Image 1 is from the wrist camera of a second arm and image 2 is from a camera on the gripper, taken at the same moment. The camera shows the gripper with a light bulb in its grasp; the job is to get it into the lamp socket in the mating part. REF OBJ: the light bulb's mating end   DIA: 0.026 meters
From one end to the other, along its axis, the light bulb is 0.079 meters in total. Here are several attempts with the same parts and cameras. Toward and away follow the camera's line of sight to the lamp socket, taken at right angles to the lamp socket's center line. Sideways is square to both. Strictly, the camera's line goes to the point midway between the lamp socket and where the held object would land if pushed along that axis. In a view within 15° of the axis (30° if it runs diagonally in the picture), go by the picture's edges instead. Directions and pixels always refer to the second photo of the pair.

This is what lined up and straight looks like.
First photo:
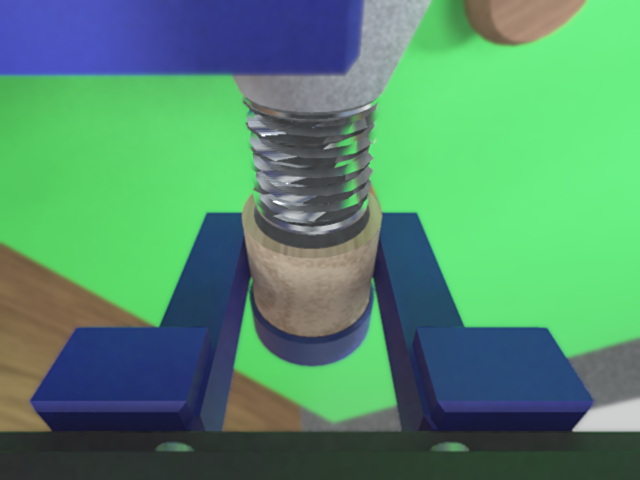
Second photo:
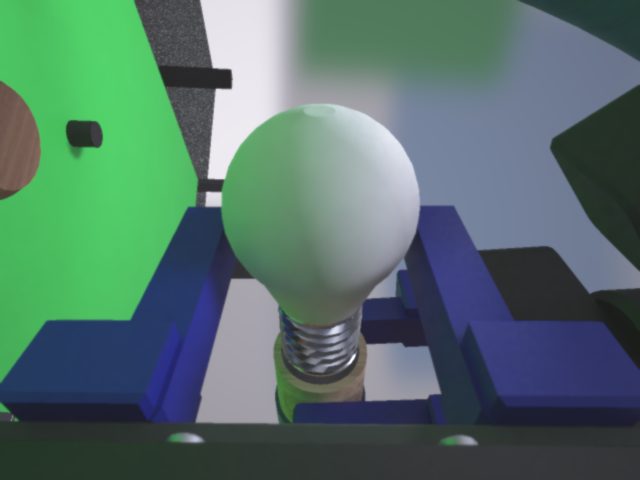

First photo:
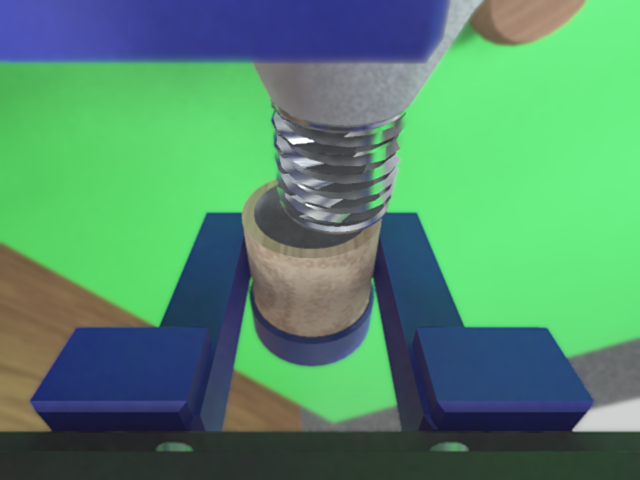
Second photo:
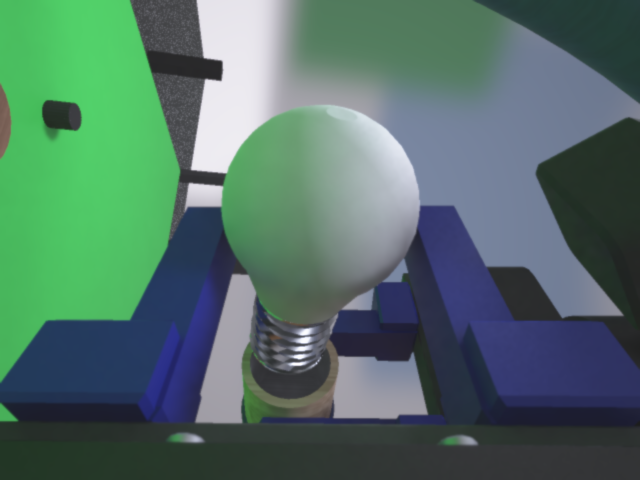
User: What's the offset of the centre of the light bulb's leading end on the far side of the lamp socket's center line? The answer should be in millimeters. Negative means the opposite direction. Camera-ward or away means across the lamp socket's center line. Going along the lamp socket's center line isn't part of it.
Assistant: 5
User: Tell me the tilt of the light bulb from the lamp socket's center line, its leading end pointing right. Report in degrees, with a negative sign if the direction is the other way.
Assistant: -7
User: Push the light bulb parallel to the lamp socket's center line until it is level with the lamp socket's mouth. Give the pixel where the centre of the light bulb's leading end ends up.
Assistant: [287, 347]
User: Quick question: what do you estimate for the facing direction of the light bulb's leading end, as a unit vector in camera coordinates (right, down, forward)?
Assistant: [-0.18, 0.78, 0.60]
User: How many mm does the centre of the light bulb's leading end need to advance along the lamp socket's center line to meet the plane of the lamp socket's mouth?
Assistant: 3 mm

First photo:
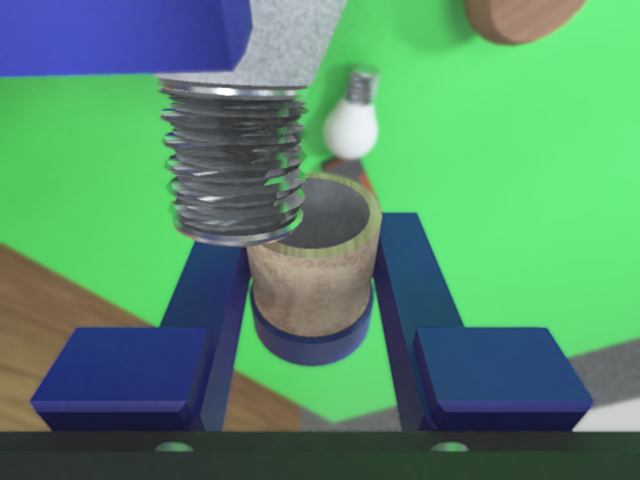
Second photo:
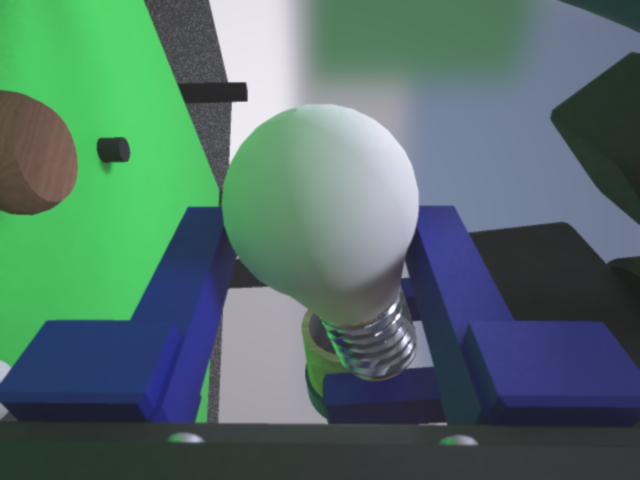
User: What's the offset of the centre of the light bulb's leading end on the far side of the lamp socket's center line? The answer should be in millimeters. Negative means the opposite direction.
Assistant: -14
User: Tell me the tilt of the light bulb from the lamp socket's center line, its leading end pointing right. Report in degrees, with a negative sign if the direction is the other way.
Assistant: 16
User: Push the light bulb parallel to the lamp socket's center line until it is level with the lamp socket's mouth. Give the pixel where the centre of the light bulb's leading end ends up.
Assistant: [378, 357]
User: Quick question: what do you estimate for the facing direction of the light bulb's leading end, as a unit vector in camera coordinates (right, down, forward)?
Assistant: [0.35, 0.79, 0.50]
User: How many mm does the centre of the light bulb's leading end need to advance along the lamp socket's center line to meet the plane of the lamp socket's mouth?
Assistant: 5 mm

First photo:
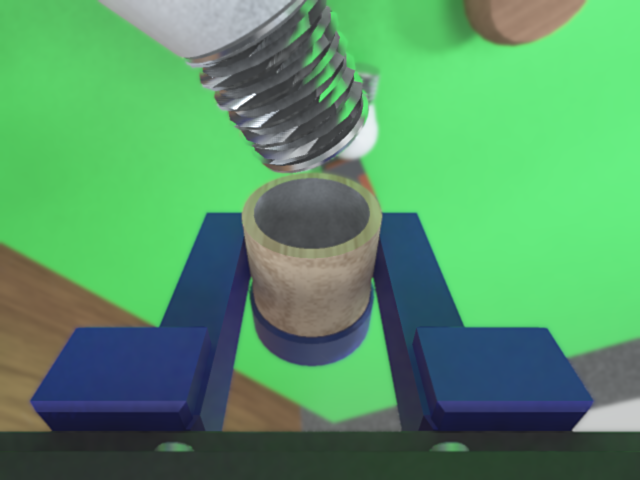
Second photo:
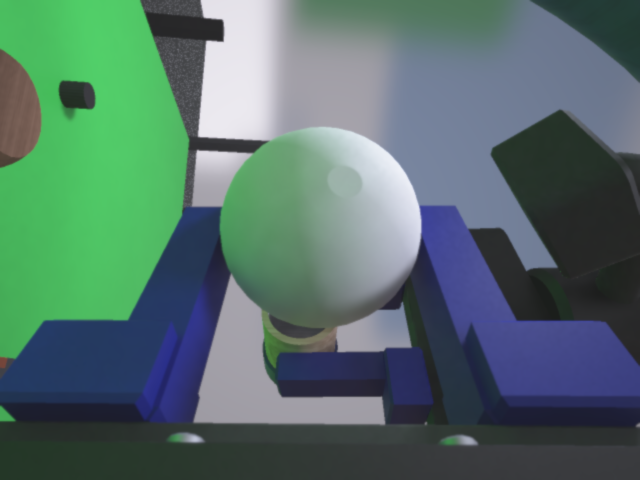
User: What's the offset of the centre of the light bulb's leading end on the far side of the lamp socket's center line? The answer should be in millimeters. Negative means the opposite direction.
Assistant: 0
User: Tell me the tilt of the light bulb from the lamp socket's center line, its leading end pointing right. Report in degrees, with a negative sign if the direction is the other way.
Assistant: -8
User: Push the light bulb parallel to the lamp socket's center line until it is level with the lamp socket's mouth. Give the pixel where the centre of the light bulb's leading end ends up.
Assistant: [291, 309]
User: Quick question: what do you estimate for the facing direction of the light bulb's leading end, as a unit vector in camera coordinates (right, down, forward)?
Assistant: [-0.18, 0.35, 0.92]
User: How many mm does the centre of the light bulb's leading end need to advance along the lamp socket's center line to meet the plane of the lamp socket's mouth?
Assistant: 18 mm

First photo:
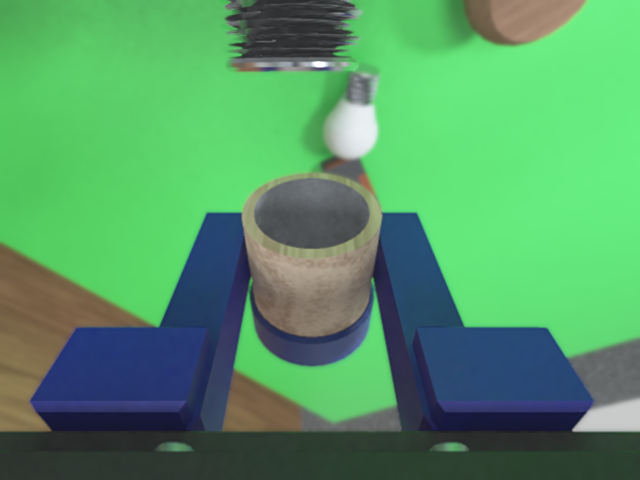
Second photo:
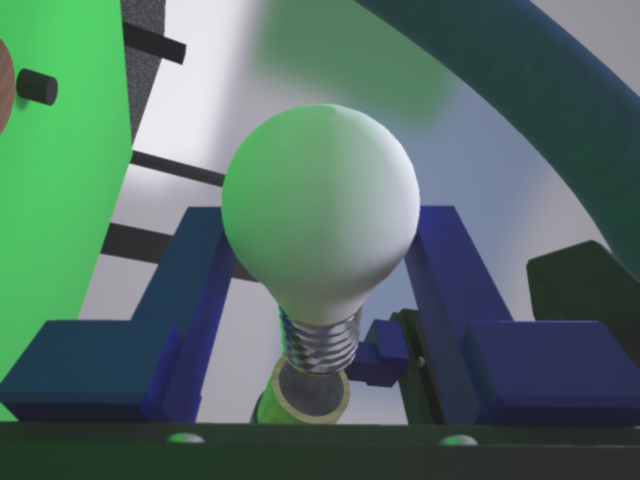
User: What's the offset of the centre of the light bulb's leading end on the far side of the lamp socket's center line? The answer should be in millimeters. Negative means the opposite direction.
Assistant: -6
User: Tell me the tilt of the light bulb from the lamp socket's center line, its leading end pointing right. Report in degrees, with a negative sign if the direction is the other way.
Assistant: 16
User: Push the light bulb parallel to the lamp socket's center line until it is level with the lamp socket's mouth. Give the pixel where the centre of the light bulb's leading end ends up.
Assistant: [297, 389]
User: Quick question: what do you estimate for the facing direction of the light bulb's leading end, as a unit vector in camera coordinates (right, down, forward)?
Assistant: [0.01, 0.79, 0.61]
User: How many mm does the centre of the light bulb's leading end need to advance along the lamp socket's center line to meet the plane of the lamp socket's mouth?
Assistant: 29 mm

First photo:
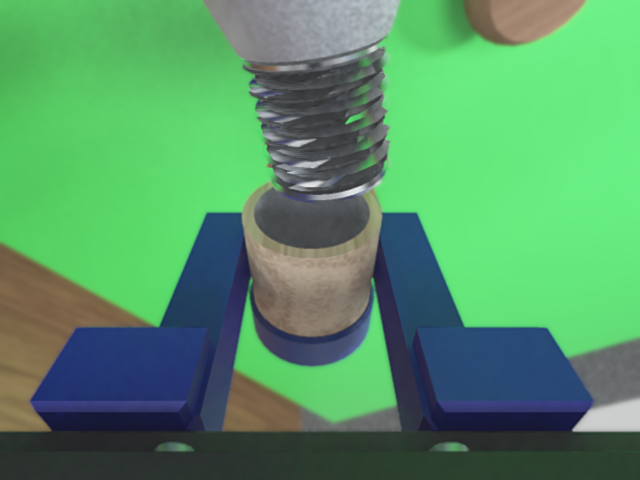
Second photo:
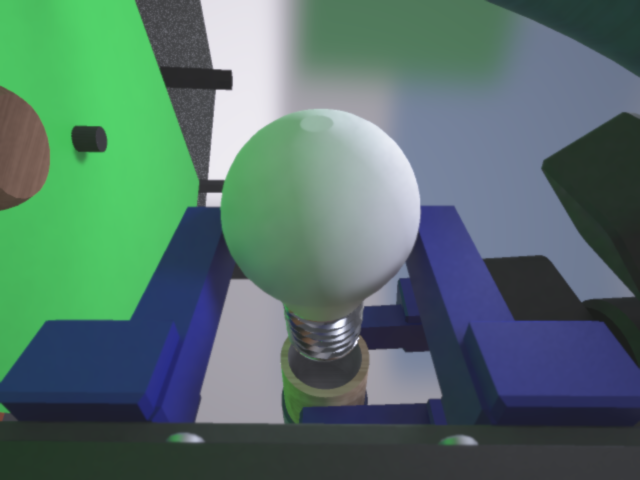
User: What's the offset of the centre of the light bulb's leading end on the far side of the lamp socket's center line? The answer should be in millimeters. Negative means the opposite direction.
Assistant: 4
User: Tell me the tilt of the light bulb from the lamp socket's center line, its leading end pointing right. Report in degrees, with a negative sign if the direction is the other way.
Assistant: 1
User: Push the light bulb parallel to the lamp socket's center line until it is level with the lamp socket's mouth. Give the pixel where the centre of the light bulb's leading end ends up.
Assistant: [323, 346]
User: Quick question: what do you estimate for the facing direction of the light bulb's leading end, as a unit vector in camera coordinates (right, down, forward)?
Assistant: [0.04, 0.70, 0.71]
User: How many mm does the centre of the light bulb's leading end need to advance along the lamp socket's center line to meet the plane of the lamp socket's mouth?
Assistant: 10 mm
